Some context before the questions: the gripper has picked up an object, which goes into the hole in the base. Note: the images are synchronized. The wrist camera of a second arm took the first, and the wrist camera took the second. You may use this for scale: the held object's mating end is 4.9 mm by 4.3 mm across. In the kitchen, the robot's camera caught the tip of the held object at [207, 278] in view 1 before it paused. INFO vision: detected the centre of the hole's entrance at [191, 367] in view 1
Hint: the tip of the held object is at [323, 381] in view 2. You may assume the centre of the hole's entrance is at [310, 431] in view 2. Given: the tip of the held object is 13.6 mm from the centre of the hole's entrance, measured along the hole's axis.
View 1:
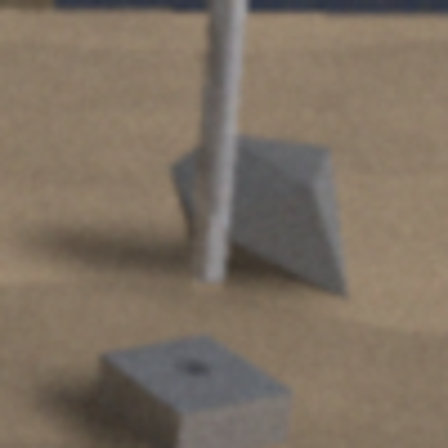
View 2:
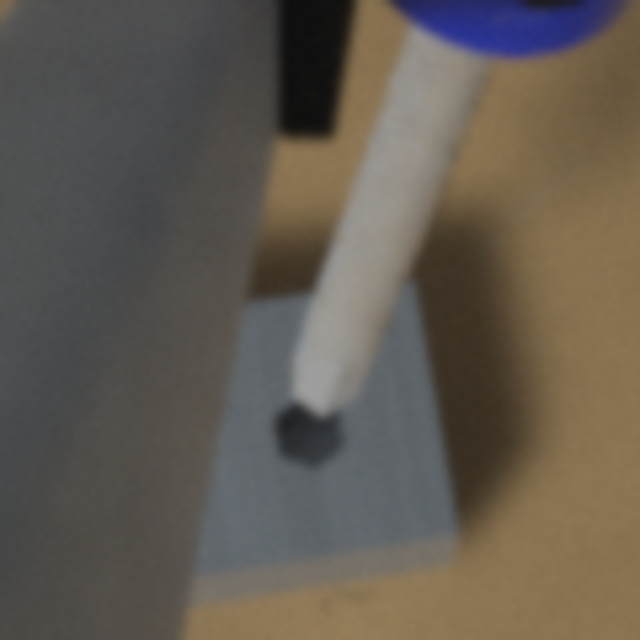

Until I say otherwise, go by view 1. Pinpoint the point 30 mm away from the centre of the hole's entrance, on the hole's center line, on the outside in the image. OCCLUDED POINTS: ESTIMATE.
[220, 169]
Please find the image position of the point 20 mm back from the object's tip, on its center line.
[217, 138]
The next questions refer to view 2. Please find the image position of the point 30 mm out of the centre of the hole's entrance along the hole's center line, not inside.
[321, 288]
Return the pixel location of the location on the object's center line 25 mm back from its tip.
[376, 243]
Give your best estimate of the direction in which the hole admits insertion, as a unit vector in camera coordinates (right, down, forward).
[-0.08, 0.45, 0.89]
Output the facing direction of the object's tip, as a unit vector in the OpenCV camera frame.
[-0.18, 0.47, 0.87]
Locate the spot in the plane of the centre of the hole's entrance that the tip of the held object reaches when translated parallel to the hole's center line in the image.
[318, 442]
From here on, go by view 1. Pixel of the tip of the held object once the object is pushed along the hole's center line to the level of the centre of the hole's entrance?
[194, 365]
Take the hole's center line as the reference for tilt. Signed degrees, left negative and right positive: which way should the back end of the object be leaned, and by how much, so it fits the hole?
+4°
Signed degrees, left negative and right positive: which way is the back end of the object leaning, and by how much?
-4°
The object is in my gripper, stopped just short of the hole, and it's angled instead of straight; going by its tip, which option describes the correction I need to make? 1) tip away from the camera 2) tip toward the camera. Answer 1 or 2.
1
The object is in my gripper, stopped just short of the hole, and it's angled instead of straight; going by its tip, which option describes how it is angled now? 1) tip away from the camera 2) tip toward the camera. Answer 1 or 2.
2
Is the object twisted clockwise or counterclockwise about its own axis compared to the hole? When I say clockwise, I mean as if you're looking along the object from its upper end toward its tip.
clockwise
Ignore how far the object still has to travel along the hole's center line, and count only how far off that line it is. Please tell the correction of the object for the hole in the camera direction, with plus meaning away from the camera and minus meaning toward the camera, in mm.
-0.9 mm
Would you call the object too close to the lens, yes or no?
No
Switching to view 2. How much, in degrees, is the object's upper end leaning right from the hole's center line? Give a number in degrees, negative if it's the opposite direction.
6
